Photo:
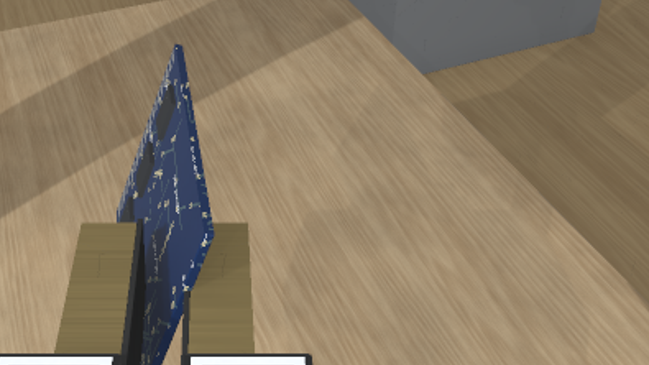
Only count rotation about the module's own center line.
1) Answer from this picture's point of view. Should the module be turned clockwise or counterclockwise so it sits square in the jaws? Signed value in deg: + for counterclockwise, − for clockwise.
18
